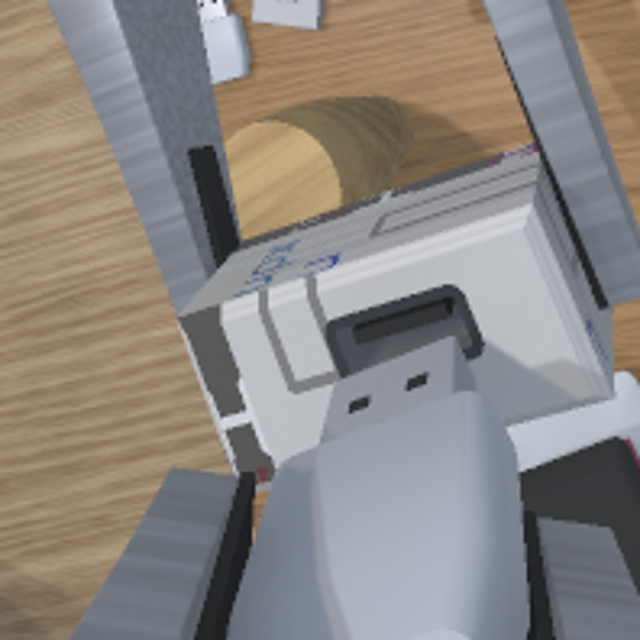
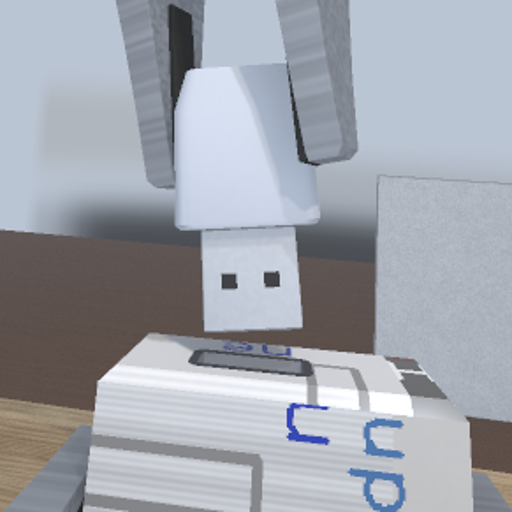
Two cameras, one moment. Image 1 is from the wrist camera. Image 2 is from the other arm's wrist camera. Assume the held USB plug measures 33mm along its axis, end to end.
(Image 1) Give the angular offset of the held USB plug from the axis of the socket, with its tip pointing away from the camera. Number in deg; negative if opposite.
+3
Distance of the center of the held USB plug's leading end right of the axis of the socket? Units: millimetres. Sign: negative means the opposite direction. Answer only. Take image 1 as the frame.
+1.5
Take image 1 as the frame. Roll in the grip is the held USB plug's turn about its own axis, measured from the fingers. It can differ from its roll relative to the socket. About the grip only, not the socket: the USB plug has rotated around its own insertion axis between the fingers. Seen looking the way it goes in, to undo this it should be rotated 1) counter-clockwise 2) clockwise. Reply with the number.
2
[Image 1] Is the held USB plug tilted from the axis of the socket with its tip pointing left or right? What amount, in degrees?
Left, 6°
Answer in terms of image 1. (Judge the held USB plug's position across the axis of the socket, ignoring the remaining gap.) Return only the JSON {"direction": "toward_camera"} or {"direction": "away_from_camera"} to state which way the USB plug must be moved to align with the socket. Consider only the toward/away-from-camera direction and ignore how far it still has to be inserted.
{"direction": "toward_camera"}
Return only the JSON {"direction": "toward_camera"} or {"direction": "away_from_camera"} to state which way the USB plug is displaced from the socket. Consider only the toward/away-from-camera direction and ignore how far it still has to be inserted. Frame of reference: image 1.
{"direction": "away_from_camera"}
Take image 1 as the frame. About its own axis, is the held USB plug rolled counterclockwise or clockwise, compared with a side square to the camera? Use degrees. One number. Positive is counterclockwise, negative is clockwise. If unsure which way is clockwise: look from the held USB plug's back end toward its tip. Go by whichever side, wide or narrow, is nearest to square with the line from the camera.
+32
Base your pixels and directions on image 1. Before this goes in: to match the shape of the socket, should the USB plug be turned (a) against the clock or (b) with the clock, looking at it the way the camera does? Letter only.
b
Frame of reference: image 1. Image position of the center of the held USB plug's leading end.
(404, 381)
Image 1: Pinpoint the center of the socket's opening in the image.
(402, 338)
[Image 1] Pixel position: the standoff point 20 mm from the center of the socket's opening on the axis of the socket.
(348, 477)
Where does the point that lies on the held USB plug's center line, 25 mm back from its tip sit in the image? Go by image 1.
(377, 599)
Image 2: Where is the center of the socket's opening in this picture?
(250, 362)
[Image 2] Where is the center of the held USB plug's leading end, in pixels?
(253, 328)
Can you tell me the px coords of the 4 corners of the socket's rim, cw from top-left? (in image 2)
(202, 351), (302, 361), (303, 374), (196, 362)
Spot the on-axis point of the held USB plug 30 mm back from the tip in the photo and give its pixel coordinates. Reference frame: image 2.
(240, 94)
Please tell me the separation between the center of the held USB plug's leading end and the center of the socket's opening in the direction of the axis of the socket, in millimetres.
3.3 mm
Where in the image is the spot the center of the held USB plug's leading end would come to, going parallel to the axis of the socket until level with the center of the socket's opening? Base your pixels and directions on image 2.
(252, 357)
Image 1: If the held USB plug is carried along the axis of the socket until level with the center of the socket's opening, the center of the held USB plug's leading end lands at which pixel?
(411, 361)
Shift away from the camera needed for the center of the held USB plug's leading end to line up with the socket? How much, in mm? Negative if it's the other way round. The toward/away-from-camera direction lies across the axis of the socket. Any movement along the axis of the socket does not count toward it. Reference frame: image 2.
-2.2
